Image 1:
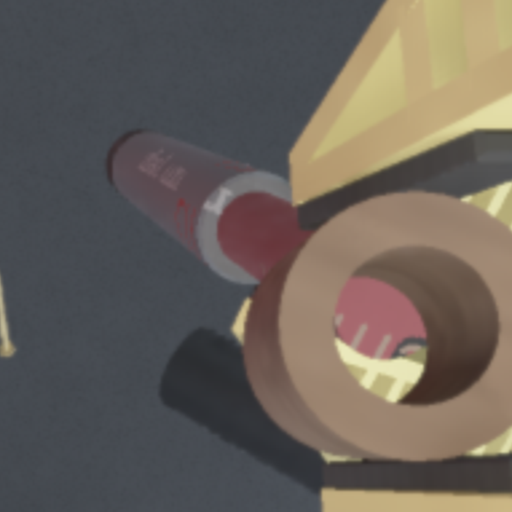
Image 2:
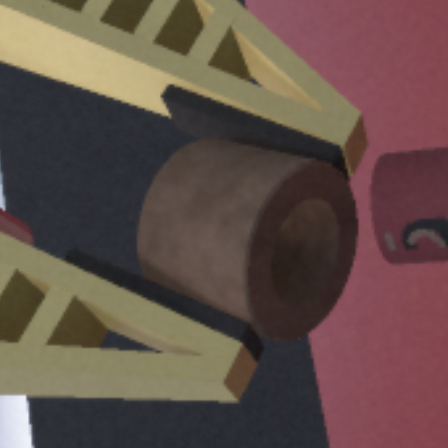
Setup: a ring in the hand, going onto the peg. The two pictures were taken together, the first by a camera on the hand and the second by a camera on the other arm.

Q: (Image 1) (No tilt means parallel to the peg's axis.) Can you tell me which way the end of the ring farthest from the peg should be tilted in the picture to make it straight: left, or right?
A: Right
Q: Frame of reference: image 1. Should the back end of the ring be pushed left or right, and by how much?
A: Right, 4°
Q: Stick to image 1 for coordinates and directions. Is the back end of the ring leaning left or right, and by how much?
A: Left, 4°
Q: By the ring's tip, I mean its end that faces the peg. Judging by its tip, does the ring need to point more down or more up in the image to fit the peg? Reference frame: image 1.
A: up
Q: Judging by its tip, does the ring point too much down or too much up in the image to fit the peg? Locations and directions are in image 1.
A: down
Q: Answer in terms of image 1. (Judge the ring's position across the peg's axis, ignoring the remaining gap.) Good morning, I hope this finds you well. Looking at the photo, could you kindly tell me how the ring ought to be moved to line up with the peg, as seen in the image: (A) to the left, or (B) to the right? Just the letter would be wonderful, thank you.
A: B
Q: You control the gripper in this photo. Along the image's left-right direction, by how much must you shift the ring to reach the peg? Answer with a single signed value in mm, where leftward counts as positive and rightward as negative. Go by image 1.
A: -6.8 mm
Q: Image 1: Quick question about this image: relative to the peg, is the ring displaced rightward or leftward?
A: It's displaced leftward.
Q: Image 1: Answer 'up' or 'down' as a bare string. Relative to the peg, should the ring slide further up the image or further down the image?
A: up
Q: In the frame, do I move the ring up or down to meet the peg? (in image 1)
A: up
